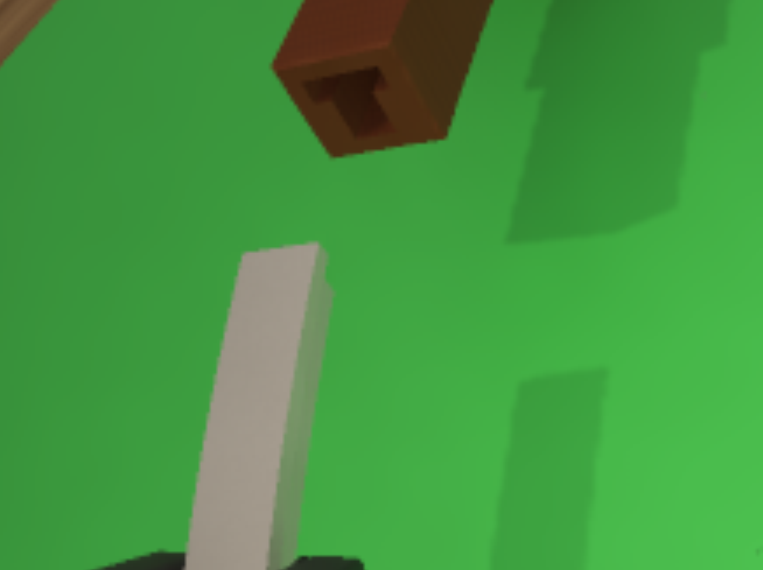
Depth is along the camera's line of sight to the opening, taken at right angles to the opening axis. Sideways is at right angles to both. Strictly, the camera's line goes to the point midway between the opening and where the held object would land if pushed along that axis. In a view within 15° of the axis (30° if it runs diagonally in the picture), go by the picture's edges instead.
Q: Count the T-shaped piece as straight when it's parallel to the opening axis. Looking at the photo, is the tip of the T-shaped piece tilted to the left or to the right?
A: To the left.
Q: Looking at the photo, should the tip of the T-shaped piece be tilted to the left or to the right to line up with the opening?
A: To the right.
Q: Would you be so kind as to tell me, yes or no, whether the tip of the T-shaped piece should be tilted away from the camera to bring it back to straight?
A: Yes
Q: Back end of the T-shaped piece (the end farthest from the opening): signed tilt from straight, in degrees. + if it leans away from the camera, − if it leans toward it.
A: 2°
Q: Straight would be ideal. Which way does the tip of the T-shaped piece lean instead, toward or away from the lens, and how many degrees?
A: Toward the lens, 2°
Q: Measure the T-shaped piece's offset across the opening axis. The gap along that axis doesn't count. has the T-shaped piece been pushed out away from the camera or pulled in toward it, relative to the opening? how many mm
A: pushed out away from the camera, 1 mm
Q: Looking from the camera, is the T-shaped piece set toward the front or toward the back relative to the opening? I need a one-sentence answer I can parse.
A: It is set toward the back.
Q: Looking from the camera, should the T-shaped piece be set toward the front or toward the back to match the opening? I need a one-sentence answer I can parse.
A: It should be set toward the front.
